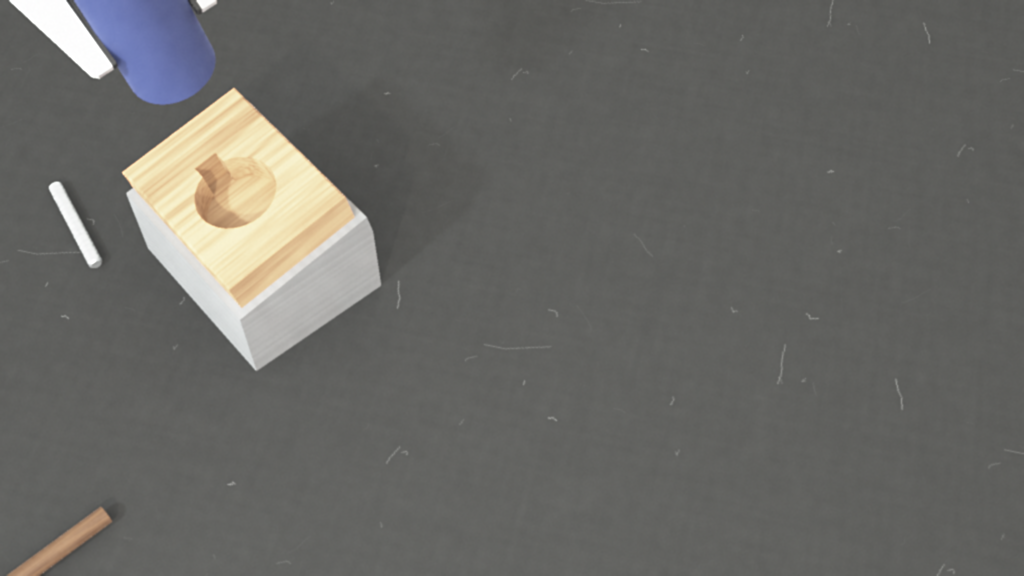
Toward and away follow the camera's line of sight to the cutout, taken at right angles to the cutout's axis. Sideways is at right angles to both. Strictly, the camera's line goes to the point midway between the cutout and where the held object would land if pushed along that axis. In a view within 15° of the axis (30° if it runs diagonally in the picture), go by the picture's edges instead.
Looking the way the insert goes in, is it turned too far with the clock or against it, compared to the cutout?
With it
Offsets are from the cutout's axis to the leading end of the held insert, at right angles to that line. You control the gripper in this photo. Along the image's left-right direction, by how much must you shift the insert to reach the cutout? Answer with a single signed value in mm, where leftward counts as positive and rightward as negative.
+3.1 mm
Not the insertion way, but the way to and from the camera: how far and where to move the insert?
1.9 mm closer to the camera
